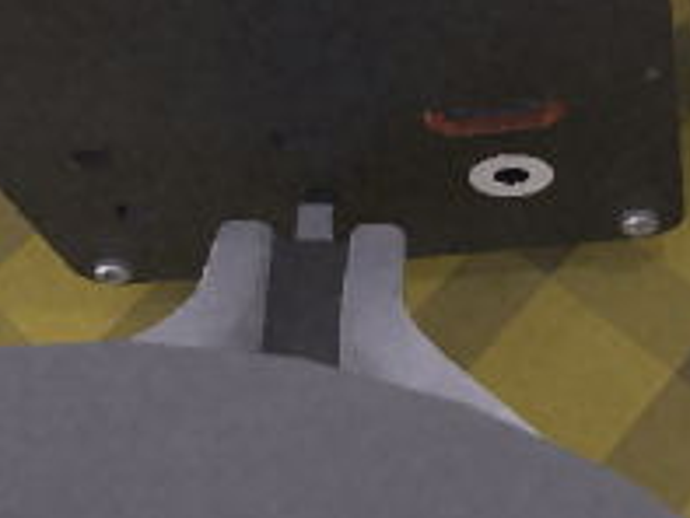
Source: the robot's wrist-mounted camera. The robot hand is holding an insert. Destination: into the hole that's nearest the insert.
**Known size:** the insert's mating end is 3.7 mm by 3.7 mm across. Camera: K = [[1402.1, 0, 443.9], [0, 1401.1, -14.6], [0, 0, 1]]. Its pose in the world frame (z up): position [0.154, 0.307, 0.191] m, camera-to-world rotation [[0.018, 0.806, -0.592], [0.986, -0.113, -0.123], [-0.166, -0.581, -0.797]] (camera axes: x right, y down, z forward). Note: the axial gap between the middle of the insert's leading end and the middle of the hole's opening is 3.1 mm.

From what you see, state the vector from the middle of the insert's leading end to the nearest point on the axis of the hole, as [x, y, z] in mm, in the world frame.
[0.0, 0.0, -1.5]
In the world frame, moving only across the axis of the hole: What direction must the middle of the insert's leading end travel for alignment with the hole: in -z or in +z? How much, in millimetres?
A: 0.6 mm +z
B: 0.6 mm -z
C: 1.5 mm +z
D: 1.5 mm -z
D
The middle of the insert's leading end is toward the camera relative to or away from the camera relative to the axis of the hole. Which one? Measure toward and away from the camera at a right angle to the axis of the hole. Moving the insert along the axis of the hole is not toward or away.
Toward
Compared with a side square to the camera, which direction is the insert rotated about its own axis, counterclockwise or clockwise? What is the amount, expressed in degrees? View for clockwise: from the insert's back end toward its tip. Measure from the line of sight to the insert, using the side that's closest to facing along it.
Hard to tell from this view: somewhere between 31° clockwise and 18° counterclockwise. I'd look again from closer, or from another side.
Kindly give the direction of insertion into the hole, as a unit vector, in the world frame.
[-1.00, 0.00, 0.00]
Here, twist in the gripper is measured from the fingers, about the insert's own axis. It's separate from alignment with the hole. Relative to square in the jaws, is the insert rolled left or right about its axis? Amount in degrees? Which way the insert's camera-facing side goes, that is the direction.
Hard to tell from this view: probably between 16° left and 33° right. A closer look or another angle would help.
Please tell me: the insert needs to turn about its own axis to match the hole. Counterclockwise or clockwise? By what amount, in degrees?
Can't tell exactly from this view: probably between 4° counterclockwise and 53° counterclockwise. I'd look again from closer, or from another side.
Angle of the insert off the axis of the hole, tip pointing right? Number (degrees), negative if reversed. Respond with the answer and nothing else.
2
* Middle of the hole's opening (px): (320, 194)
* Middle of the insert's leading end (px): (316, 213)
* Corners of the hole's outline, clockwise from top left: (297, 187), (333, 184), (342, 201), (306, 204)
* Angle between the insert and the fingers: 37°
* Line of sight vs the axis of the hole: 62°
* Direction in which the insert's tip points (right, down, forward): [0.01, -0.76, 0.65]
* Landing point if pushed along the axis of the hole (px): (317, 188)
